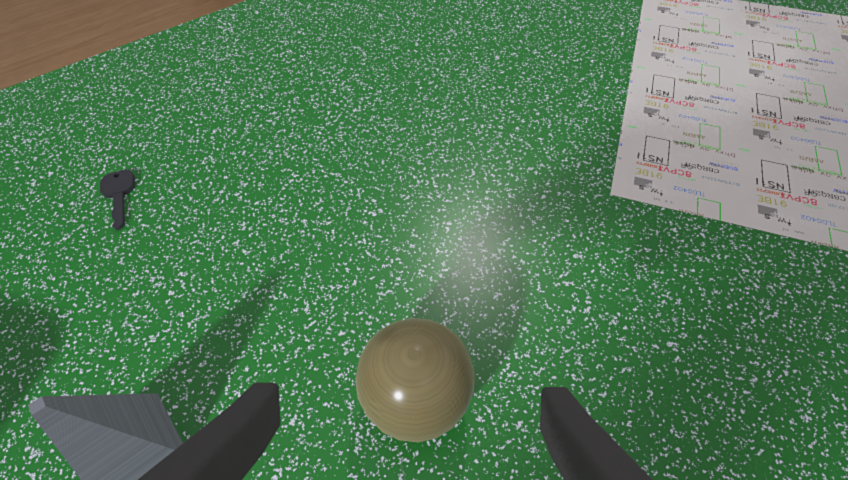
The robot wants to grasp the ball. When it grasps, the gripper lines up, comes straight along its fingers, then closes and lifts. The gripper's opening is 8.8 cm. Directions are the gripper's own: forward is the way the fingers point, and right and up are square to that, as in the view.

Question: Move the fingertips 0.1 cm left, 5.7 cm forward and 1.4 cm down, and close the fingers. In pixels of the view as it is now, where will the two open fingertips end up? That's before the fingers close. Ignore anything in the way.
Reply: [318, 371] and [509, 374]

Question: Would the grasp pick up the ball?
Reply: Yes

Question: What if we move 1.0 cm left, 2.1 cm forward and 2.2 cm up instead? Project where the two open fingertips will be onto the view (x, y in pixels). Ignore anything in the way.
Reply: [269, 322] and [504, 325]

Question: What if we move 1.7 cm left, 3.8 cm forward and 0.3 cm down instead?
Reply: [268, 364] and [478, 367]

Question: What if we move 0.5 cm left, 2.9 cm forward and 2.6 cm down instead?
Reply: [292, 429] and [509, 433]

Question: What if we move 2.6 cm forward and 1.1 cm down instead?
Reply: [302, 398] and [525, 402]
